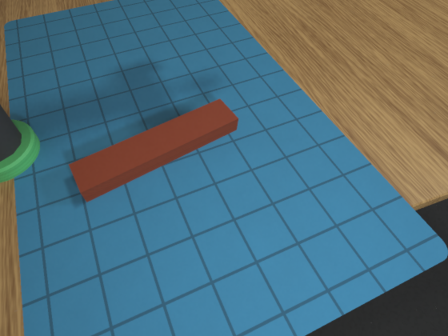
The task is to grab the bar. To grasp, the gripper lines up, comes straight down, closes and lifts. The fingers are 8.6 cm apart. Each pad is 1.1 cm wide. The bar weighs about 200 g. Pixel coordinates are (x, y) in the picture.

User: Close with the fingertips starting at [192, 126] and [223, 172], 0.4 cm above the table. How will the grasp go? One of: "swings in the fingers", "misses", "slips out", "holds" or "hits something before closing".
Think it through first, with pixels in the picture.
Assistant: Way in: a finger hits the bar at [188, 117].
Answer: hits something before closing
